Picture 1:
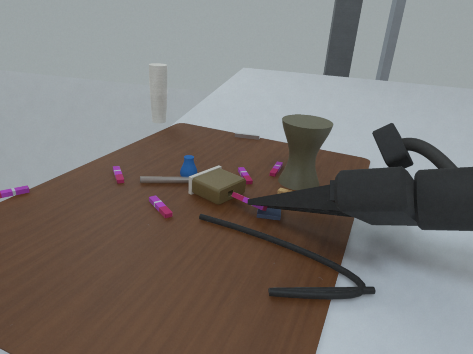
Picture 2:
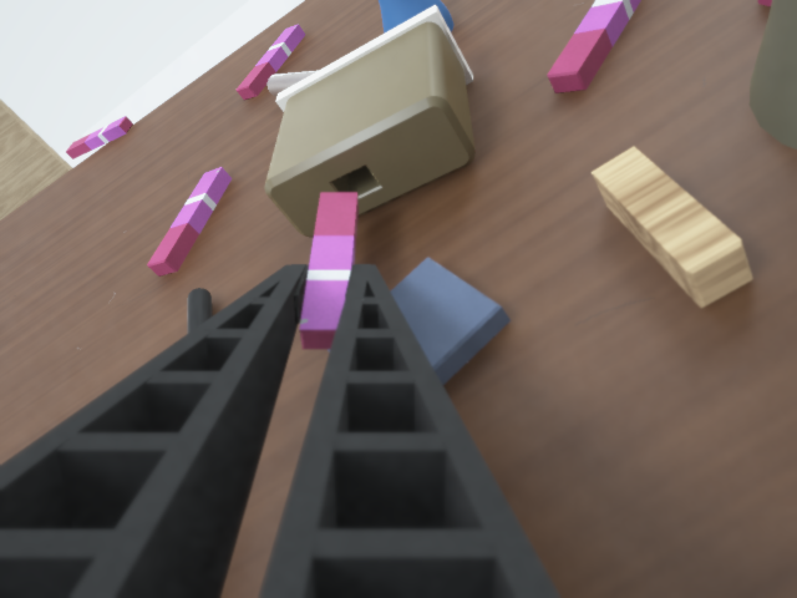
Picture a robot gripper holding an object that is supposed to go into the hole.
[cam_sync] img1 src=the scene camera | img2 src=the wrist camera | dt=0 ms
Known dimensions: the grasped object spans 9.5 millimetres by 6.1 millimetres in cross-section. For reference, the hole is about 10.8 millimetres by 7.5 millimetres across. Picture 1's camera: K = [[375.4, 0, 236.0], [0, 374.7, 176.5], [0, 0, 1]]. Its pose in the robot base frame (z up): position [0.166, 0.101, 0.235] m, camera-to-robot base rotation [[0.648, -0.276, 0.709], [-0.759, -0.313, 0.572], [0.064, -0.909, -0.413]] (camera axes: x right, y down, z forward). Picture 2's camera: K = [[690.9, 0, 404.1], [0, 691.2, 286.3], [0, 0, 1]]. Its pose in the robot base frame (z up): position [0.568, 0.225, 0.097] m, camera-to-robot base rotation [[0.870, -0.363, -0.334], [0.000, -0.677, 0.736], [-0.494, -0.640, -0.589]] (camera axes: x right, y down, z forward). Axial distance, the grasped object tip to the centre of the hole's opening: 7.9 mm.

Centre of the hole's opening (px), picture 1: (230, 193)
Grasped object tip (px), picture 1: (234, 194)
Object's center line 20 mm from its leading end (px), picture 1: (246, 200)
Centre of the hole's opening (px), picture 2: (355, 184)
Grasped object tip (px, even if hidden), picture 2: (339, 200)
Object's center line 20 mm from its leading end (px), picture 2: (334, 249)
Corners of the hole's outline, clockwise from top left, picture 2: (331, 183), (365, 166), (380, 186), (346, 202)
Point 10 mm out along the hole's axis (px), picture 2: (353, 206)
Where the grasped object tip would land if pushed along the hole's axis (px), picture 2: (342, 183)
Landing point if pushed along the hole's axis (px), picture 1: (229, 192)
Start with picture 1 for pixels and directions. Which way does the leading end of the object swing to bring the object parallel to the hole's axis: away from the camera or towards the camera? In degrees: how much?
0 degrees
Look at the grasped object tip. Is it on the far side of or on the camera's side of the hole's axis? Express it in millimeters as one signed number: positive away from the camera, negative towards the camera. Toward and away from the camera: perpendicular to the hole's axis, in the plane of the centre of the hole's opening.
-3.7
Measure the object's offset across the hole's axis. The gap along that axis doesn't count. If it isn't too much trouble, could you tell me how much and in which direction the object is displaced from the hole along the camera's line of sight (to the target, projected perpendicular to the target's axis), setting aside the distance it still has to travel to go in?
3.7 mm toward the camera
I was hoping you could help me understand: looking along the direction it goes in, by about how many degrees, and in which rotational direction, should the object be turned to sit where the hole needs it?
30° counterclockwise
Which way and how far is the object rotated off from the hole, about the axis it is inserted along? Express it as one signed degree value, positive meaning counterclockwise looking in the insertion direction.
-30°
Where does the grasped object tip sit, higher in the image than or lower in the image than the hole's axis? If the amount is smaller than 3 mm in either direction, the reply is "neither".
neither
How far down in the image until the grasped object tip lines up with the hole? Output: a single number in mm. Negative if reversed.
+0.2
